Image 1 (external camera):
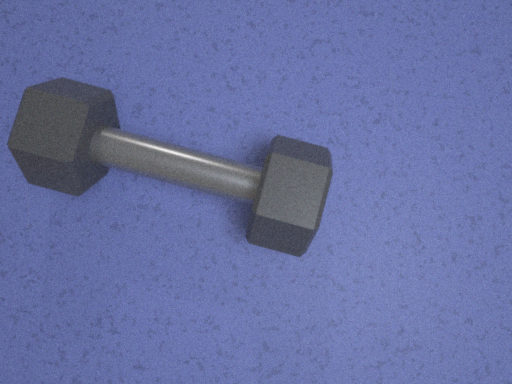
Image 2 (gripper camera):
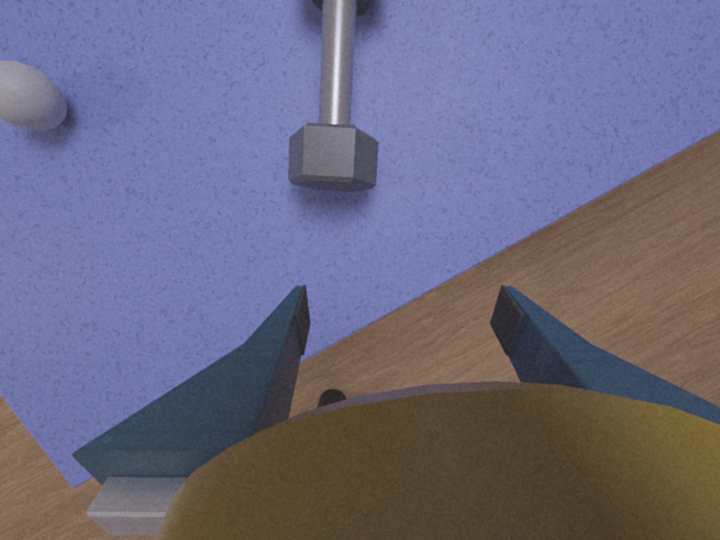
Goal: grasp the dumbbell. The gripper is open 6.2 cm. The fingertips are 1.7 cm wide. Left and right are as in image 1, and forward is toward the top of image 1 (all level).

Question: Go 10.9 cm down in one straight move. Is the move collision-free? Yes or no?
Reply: Yes
